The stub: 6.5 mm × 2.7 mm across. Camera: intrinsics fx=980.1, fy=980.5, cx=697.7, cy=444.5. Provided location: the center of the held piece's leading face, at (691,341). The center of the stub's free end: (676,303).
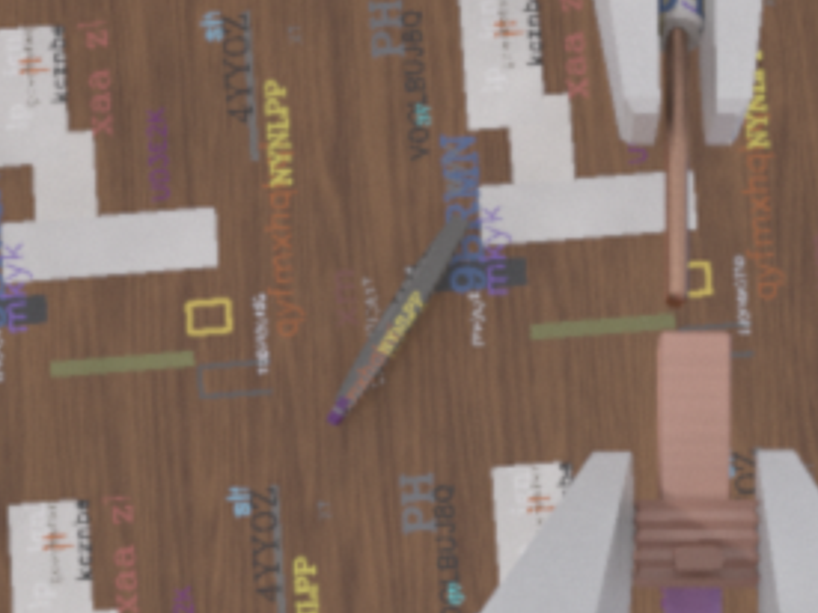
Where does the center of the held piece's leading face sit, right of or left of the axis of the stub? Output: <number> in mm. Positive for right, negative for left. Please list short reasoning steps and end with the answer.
Leading end at (691,341), stub at (676,303)
Gap along the axis ≈ 6.5 mm
Pushed straight on, it lands at (691,287)
Its miss has a component of 14.8 px right
Scale that way ≈ 8.16 px/mm
Offset = 14.8 / 8.16 = 1.8 mm
Answer: 1.8

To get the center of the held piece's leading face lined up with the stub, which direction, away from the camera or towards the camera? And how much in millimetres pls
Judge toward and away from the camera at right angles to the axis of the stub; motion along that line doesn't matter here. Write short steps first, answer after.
Leading end at (691,341), stub at (676,303)
Gap along the axis ≈ 6.5 mm
Pushed straight on, it lands at (691,287)
Its miss has a component of 16.8 px towards the camera
Scale that way ≈ 1.95 px/mm
Offset = 16.8 / 1.95 = 8.6 mm
Answer: 8.6 mm away

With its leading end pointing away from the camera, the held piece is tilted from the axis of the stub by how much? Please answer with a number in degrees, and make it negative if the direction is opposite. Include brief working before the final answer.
If it were straight, the held piece would be seen about 79° from end-on
It's seen about 79° from end-on
Its back end leans 79 - 79 = 0°
Answer: 0

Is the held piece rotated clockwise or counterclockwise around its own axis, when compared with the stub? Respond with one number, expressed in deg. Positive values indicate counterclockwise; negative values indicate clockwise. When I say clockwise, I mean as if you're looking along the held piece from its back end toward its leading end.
3

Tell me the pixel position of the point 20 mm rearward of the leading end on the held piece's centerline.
(692,512)

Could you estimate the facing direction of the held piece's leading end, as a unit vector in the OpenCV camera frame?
[0.00, -1.00, 0.09]

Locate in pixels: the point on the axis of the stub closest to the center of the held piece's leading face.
(677,354)
